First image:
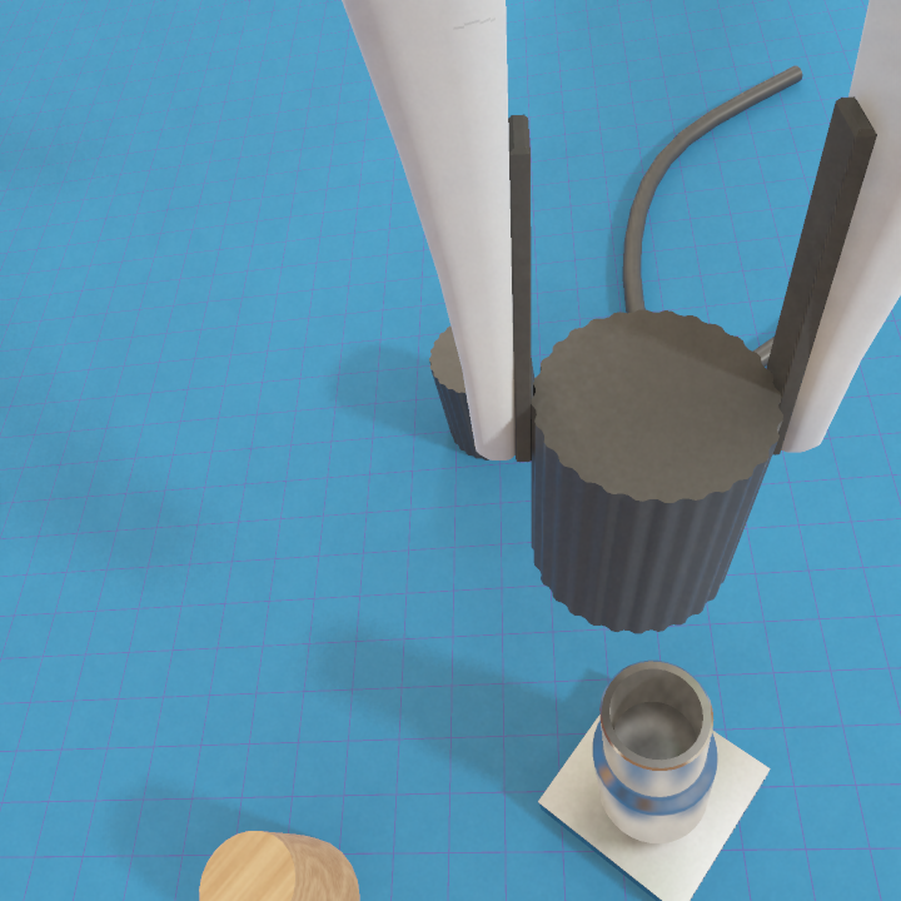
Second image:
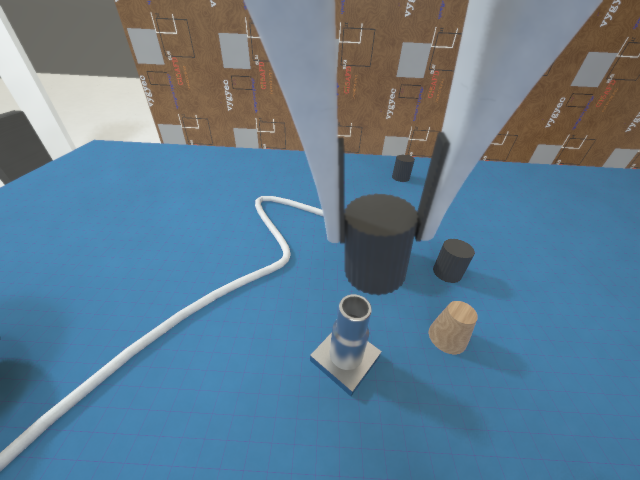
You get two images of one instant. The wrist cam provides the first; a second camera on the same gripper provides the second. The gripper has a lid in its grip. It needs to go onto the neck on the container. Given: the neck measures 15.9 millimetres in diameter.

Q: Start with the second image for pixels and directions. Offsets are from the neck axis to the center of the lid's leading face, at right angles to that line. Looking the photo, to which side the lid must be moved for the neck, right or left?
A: Left
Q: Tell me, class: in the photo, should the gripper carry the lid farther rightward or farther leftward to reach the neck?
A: It should carry it farther leftward.
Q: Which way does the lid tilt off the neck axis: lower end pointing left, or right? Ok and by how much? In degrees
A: 5° right
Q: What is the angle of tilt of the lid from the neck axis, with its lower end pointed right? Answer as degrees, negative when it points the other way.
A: 5
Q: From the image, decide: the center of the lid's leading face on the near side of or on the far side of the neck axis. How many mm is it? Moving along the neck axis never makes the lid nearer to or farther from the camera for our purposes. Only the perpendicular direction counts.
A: 8.6 mm to the near side
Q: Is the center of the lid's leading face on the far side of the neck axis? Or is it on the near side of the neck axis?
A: Near side
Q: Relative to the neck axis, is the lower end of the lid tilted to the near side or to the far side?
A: Far side
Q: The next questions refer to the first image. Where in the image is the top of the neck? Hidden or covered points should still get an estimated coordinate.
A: [655, 713]
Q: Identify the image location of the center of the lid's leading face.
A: [628, 543]
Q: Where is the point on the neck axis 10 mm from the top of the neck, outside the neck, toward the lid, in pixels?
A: [656, 690]
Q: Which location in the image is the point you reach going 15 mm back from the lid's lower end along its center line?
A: [641, 471]
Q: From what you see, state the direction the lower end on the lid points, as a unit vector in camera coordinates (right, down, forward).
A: [0.07, 0.58, 0.81]
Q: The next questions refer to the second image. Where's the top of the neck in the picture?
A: [355, 306]
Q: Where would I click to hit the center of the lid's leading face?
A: [374, 270]
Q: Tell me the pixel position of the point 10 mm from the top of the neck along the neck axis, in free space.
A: [358, 293]
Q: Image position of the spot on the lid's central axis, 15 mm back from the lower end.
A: [377, 241]
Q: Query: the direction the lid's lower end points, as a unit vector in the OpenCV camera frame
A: [0.07, 0.75, 0.66]
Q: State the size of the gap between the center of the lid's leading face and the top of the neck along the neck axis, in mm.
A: 34.8
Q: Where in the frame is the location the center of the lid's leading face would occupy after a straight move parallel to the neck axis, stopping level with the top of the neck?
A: [362, 324]
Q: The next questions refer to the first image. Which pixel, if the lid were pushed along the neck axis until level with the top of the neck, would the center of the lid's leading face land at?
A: [631, 649]
